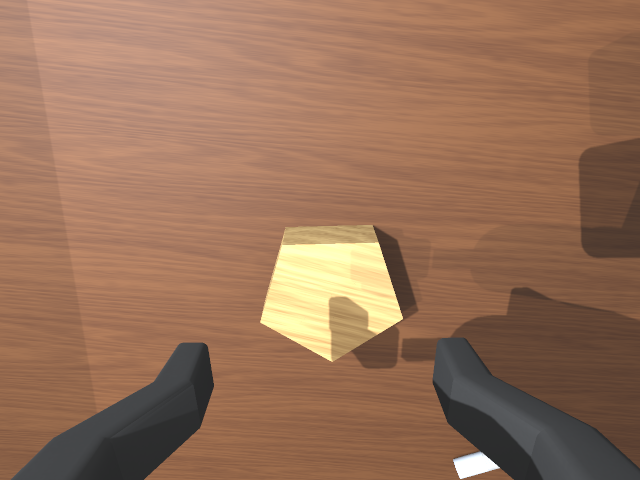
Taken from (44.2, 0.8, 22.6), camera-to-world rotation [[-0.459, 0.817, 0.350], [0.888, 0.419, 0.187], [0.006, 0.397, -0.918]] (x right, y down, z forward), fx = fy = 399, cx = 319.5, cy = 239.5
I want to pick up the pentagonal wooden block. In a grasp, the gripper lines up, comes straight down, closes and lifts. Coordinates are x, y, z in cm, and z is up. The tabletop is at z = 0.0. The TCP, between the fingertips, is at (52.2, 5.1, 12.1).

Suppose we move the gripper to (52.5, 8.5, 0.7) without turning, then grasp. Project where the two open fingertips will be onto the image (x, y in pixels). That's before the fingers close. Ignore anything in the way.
(306, 261) and (426, 258)

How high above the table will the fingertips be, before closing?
0.7 cm

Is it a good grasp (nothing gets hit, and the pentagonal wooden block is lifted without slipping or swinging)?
No

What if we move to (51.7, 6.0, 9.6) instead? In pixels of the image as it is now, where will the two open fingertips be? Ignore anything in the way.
(252, 322) and (442, 319)

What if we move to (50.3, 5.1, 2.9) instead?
(266, 221) and (407, 218)

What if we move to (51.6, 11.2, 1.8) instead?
(353, 275) and (478, 273)

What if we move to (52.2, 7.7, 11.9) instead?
(283, 389) and (495, 385)

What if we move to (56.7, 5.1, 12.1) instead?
(167, 452) and (366, 448)
